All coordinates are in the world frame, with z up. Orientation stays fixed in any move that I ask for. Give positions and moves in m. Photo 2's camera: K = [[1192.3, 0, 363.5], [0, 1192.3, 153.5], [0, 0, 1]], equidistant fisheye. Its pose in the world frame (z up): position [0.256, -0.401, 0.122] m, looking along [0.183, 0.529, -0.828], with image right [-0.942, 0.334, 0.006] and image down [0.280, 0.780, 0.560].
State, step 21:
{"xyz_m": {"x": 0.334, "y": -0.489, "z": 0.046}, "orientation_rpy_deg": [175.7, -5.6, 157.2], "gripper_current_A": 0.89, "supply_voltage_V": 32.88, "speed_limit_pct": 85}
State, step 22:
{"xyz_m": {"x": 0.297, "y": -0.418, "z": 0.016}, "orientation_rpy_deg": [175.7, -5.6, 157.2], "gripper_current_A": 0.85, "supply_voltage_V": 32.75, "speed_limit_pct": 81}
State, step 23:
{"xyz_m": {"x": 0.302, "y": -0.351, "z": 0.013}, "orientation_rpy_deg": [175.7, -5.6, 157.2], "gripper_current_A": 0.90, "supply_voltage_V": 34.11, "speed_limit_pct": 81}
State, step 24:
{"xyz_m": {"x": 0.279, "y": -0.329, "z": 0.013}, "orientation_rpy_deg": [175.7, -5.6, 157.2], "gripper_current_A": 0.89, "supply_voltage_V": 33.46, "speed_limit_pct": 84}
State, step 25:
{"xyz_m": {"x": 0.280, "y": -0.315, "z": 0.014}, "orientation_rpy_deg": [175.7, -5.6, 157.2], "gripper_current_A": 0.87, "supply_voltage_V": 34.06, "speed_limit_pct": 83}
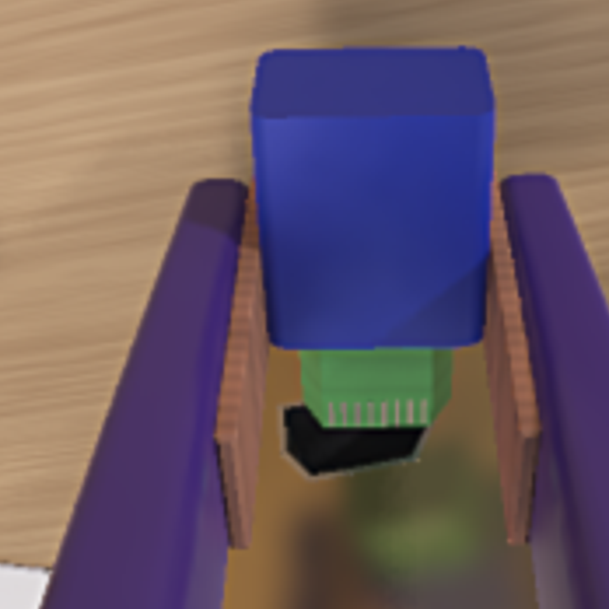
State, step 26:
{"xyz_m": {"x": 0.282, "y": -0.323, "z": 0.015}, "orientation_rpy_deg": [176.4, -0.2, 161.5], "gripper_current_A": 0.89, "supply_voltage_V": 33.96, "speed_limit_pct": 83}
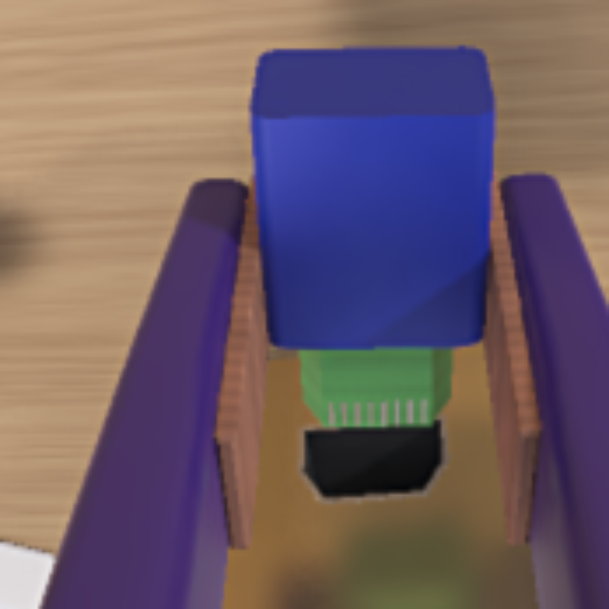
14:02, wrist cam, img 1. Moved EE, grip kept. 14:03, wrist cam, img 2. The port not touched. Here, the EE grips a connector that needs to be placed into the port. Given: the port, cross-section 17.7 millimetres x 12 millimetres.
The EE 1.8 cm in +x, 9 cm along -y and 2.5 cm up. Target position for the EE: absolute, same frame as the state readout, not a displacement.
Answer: {"x": 0.300, "y": -0.413, "z": 0.040}

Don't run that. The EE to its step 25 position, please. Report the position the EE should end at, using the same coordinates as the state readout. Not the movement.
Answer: {"x": 0.280, "y": -0.315, "z": 0.014}

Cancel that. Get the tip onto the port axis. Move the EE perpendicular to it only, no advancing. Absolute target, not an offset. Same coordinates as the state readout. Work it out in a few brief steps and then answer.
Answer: Now at {"x": 0.282, "y": -0.323, "z": 0.015}
Move by {"x": 0.002, "y": 0.000, "z": -0.004}
x: 0.282 + 0.002 = 0.284
y: -0.323 + 0.000 = -0.323
z: 0.015 - 0.004 = 0.011
Answer: {"x": 0.284, "y": -0.323, "z": 0.011}
